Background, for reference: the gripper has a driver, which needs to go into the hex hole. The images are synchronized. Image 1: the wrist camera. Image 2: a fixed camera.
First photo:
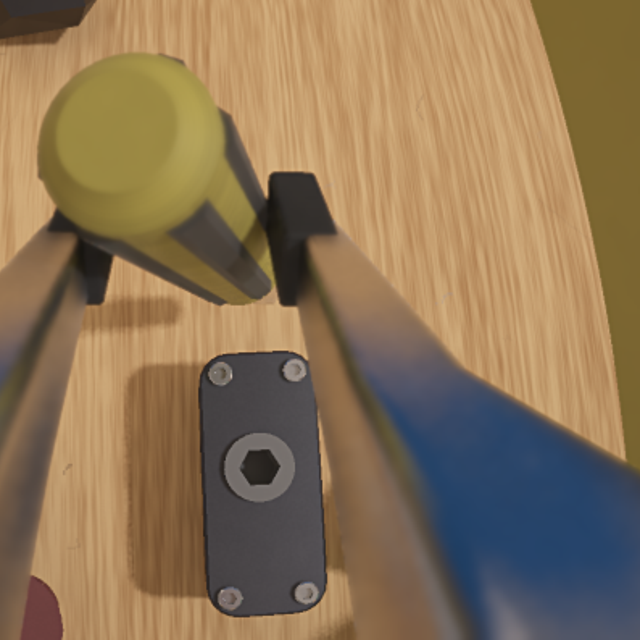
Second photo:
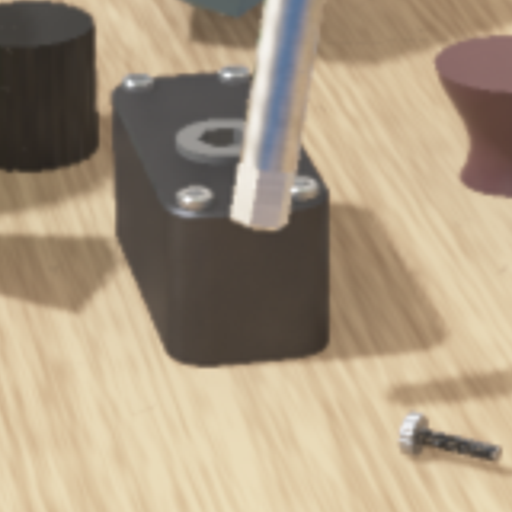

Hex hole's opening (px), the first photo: [259, 467]
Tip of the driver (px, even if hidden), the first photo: [264, 288]
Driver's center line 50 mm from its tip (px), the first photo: [238, 261]
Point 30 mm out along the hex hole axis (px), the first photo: [273, 467]
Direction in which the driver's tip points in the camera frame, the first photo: [0.18, 0.26, 0.95]
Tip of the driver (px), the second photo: [258, 223]
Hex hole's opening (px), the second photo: [224, 137]
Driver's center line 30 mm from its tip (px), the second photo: [287, 45]
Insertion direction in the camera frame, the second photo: [0.00, 0.89, 0.46]
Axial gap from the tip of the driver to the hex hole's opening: 2.5 mm
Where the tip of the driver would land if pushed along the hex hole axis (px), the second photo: [258, 237]
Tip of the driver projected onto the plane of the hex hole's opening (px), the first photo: [263, 290]
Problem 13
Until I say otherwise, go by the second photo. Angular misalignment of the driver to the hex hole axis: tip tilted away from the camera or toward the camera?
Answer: Toward
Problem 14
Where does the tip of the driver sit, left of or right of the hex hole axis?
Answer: Right
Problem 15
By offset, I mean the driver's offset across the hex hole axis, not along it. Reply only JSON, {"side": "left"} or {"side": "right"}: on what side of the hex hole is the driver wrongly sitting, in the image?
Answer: {"side": "right"}
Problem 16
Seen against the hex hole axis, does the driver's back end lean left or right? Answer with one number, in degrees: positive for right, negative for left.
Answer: 10
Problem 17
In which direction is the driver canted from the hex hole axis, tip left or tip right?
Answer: Left
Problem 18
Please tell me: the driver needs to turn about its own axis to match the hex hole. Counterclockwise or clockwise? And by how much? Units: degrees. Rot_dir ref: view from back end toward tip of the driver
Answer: Counterclockwise, 2 degrees
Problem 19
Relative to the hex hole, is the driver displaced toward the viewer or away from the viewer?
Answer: Toward the viewer
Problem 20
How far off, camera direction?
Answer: 44.6 mm too close to the camera.
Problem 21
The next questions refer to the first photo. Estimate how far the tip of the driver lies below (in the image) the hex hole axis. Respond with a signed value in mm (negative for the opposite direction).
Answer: -44.9
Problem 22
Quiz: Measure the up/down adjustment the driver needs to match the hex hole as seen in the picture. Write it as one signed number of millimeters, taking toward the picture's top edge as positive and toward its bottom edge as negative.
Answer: -44.9 mm
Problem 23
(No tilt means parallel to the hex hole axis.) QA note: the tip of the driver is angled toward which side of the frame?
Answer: Right
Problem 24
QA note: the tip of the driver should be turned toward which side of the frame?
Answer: Left
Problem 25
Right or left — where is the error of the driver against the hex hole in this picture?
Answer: Right
